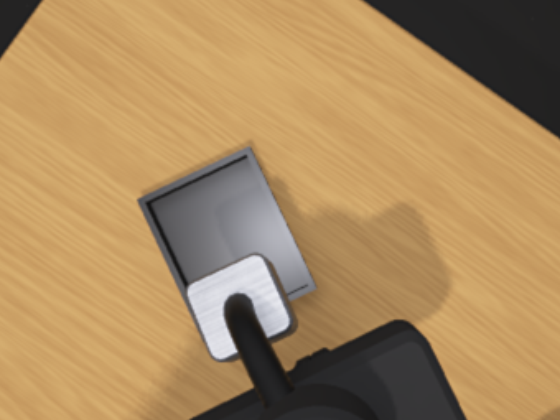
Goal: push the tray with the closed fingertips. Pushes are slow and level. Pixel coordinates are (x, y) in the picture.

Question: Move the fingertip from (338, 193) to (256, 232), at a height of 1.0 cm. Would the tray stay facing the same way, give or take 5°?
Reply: Yes
